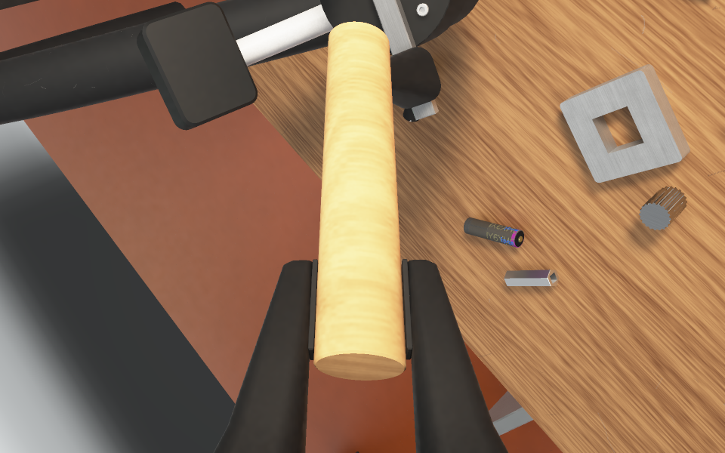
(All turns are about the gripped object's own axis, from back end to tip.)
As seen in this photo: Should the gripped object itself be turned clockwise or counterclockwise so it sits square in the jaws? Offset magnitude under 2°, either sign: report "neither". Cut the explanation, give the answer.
counterclockwise
